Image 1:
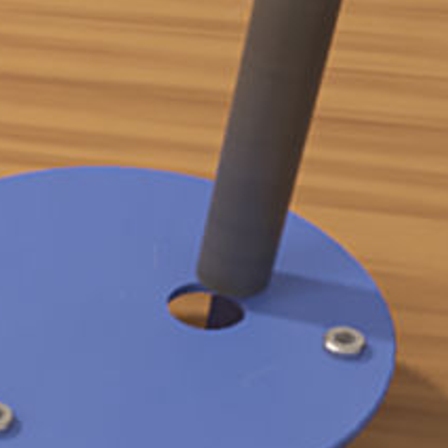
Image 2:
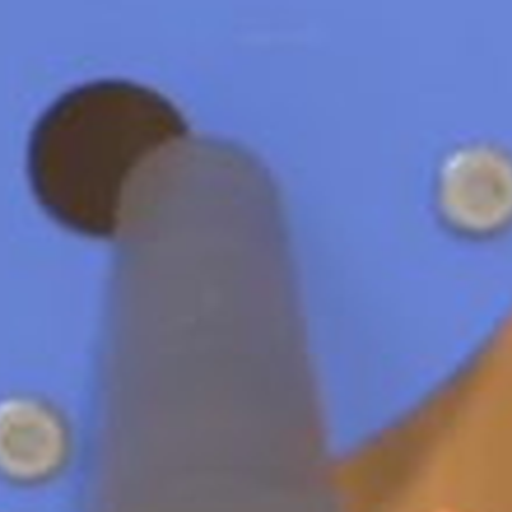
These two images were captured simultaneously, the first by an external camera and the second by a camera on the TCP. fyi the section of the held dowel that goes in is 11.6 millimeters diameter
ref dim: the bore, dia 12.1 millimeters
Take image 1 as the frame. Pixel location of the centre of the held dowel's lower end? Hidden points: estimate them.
[232, 274]
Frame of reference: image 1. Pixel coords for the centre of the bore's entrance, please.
[206, 305]
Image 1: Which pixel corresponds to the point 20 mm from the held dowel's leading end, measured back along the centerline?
[258, 165]
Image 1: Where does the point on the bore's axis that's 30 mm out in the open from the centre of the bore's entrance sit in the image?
[235, 135]
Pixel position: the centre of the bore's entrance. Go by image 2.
[111, 163]
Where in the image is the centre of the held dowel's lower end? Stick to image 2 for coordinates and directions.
[200, 214]
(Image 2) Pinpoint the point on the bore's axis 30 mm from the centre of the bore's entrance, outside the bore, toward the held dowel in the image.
[101, 289]
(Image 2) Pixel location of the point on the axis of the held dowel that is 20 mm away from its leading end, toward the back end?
[204, 314]
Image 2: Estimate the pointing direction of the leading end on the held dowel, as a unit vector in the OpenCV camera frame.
[-0.01, -0.20, 0.98]
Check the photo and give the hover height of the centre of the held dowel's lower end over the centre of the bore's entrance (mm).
1.9
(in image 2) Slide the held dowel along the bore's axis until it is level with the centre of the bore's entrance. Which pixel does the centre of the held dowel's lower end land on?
[199, 207]
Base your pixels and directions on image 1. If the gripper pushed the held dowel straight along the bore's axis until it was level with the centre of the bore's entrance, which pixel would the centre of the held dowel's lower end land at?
[230, 284]
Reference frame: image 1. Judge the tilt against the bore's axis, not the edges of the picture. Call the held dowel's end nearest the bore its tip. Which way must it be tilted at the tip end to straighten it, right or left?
right
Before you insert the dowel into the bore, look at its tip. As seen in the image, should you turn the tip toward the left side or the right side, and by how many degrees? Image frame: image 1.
The right side, 2 degrees
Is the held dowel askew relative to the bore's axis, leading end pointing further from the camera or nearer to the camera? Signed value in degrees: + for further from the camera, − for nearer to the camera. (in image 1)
1
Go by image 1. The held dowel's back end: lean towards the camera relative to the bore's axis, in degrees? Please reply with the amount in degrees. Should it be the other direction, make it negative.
1
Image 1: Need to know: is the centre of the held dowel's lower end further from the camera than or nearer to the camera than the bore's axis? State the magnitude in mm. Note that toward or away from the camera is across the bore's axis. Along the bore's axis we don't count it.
6.3 mm further
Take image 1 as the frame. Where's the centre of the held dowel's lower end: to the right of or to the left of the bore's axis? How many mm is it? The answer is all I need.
3.0 mm right
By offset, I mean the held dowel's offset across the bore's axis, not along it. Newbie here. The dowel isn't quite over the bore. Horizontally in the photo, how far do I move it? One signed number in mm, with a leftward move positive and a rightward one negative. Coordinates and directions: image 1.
+3.0 mm
